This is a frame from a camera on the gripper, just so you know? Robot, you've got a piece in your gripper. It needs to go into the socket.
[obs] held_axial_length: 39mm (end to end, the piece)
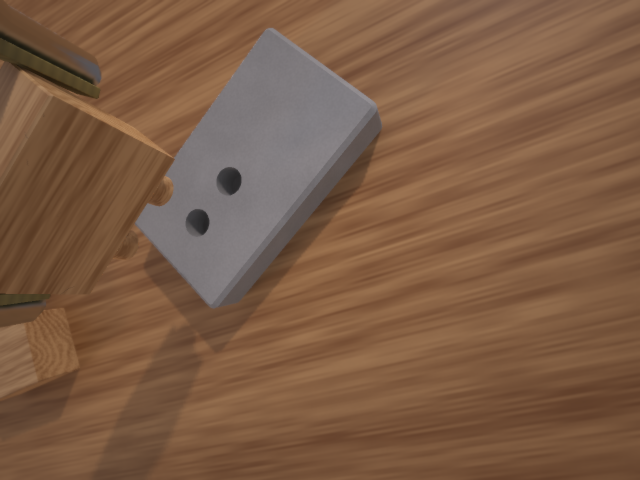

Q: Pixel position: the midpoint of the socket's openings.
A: (212, 202)
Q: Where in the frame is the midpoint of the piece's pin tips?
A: (145, 218)
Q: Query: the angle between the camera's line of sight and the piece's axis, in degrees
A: 48°
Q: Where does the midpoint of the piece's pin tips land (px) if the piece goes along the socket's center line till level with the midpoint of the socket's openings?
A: (195, 225)
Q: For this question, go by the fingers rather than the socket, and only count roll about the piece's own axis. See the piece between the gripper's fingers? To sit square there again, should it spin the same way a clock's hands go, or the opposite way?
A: It should spin the opposite way to a clock's hands, by 16°.
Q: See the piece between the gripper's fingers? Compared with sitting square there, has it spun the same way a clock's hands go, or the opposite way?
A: It has spun the same way as a clock's hands, by 16°.
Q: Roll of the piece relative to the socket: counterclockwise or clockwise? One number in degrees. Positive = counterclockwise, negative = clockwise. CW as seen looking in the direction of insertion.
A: 7
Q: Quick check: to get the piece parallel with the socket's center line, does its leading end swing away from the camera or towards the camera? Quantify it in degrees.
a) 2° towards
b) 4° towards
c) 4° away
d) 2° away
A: c
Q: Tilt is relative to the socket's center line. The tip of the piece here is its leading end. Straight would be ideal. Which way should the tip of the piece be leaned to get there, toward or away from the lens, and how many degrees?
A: Away from the lens, 4°
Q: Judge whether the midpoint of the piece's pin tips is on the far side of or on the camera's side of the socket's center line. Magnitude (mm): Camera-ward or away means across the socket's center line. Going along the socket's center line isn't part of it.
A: far side, 5.0 mm
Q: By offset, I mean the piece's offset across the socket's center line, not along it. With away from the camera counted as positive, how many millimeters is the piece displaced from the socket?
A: 5.0 mm
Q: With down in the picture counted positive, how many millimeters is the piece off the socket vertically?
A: 9.1 mm
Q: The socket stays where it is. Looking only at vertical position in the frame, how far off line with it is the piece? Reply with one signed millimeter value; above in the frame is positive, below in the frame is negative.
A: -9.1 mm
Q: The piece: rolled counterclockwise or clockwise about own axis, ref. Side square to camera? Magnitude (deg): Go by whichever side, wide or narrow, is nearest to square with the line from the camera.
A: clockwise, 21°
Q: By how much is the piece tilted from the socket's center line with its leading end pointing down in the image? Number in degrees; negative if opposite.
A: 5
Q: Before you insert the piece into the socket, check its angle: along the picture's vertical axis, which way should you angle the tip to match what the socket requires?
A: Up
